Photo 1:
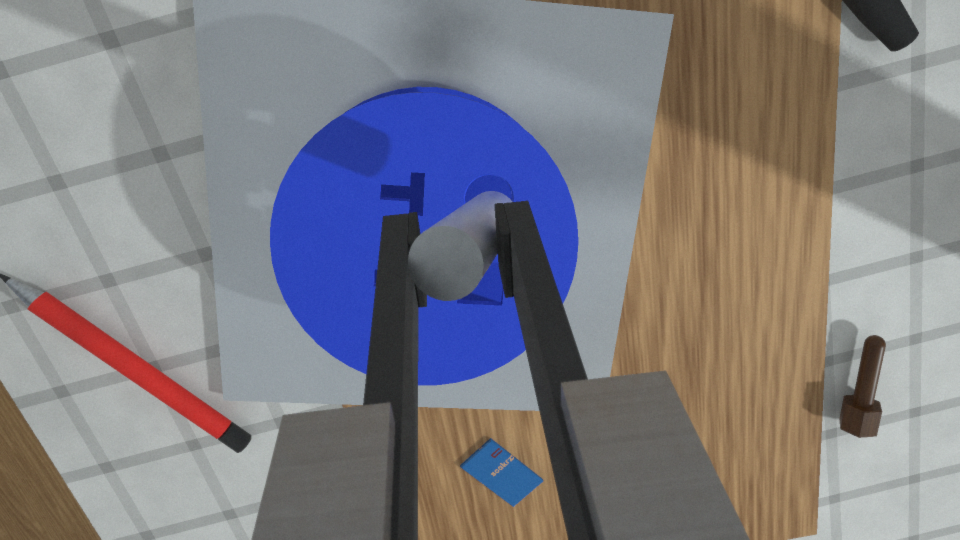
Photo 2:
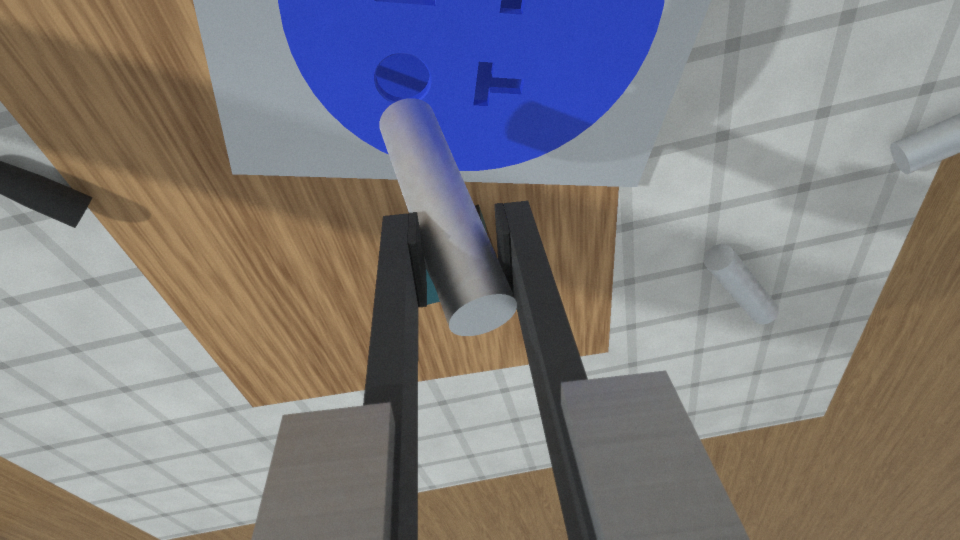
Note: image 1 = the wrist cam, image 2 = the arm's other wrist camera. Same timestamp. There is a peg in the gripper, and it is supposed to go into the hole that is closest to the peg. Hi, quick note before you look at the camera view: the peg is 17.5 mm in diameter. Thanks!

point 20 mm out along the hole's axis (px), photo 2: [403, 112]
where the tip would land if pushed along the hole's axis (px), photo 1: [486, 199]
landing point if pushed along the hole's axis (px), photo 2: [405, 79]
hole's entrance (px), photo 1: [488, 199]
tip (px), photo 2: [407, 121]
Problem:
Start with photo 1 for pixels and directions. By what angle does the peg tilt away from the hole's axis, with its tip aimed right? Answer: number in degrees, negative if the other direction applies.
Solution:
+13
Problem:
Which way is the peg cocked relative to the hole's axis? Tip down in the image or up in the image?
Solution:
down
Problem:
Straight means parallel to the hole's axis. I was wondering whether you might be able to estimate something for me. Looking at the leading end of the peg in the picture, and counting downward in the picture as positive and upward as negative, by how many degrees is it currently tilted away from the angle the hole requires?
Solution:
+6°
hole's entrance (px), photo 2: [402, 79]
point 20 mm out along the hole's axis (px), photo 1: [493, 212]
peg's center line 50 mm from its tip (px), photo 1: [464, 244]
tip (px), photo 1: [491, 216]
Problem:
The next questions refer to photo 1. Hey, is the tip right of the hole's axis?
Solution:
no
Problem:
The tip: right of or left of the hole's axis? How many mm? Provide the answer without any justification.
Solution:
left, 1.0 mm
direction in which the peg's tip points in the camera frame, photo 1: [0.16, -0.23, 0.96]
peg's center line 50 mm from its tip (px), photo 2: [454, 242]
